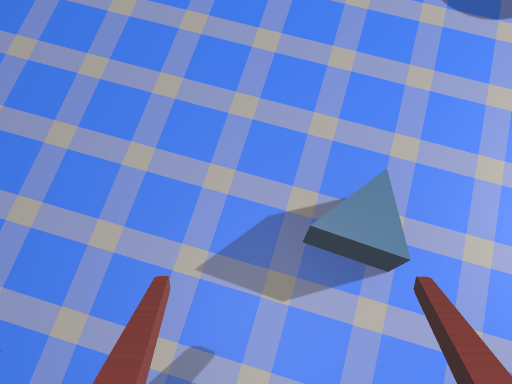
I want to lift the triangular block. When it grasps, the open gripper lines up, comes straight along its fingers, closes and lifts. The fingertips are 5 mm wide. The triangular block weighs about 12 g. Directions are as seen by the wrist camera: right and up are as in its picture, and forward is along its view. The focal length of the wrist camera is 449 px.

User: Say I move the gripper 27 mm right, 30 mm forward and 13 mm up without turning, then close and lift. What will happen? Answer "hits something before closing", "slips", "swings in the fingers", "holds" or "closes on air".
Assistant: holds

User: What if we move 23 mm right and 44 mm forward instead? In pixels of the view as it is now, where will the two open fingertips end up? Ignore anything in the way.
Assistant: [252, 258] and [434, 259]

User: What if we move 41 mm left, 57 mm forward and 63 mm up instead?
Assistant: [96, 101] and [265, 101]

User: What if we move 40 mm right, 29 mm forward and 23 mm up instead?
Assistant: [300, 199] and [500, 199]

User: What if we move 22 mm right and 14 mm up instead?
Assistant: [247, 234] and [492, 234]
